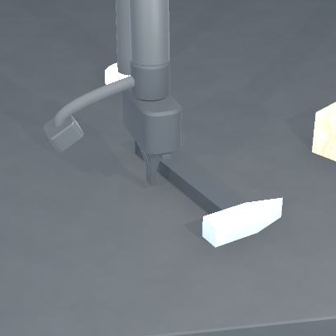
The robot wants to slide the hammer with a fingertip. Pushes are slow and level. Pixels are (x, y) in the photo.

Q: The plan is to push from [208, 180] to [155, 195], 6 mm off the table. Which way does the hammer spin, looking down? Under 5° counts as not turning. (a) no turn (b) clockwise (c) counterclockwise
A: c
